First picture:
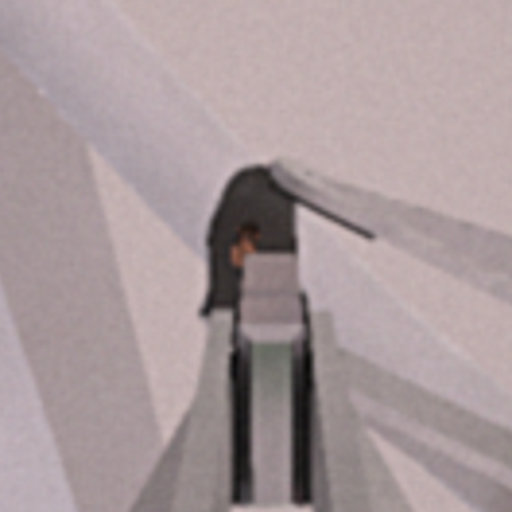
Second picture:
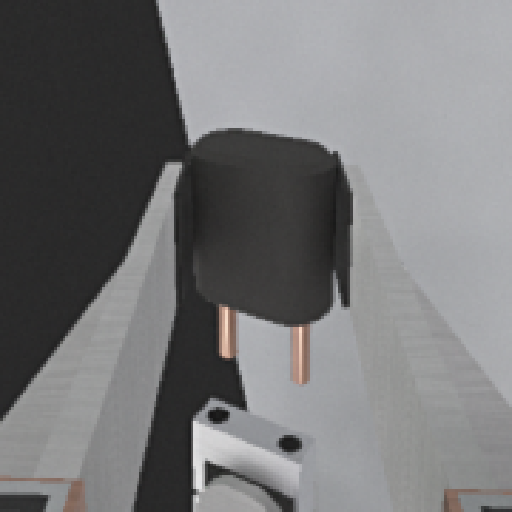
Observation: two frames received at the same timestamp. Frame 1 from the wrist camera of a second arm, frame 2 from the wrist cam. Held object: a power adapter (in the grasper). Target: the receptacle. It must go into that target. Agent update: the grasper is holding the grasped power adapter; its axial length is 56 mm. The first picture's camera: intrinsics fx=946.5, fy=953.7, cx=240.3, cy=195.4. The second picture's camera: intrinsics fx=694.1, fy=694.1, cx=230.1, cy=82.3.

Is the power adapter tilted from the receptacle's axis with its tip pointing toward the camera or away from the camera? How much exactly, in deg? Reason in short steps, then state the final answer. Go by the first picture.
Tip at (244,304)
50 mm back along its center line: (258,234)
If it were straight, that would be at (249,232)
The difference has a component of 1.7 px away from the camera
At about 4.03 px/mm, that's 1.7 / 4.03 = 0.4 mm
Its rear end leans asin(0.4 / 50) = 0° that way
So: 0 degrees

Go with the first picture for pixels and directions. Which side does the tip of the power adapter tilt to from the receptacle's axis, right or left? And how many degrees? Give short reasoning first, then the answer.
Tip at (244,304)
50 mm back along its center line: (258,234)
If it were straight, that would be at (249,232)
The difference has a component of 9.1 px right
At about 4.15 px/mm, that's 9.1 / 4.15 = 2.2 mm
Its rear end leans asin(2.2 / 50) = 3° that way, so its tip points left
So: Left, 3 degrees

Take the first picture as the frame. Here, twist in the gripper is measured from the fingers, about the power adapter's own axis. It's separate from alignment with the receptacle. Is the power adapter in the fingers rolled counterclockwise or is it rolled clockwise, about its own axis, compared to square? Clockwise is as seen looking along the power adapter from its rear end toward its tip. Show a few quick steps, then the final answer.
Across its tip, its midline runs from (233,304) to (255,304)
Square in the fingers, that would run from (234,299) to (254,309)
So it's rolled about 28° clockwise
So: Clockwise

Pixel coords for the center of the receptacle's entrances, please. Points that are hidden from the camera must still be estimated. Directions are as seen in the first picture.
(271,330)

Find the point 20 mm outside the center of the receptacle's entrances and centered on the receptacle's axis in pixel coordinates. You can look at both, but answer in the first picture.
(271,292)

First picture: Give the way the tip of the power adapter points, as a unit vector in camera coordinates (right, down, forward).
[-0.07, 0.22, -0.97]

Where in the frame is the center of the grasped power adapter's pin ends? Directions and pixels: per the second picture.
(263,366)

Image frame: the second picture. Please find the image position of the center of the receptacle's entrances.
(253,429)

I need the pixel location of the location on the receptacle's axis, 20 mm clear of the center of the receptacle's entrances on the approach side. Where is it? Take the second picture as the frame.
(252,354)

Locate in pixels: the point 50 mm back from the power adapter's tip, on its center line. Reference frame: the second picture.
(261,170)

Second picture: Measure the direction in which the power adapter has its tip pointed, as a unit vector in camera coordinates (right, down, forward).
[0.02, 0.96, 0.27]

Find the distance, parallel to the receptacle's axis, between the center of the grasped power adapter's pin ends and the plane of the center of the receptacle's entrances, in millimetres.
13.6 mm

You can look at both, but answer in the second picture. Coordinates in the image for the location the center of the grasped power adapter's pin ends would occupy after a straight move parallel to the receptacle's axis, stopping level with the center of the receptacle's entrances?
(263,416)

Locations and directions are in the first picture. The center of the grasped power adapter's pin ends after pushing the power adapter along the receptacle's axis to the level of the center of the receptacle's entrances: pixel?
(242,331)

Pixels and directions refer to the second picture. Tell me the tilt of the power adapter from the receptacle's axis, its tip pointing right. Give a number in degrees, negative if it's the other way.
1

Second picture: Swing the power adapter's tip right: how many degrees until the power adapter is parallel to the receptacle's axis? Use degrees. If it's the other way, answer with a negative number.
-1
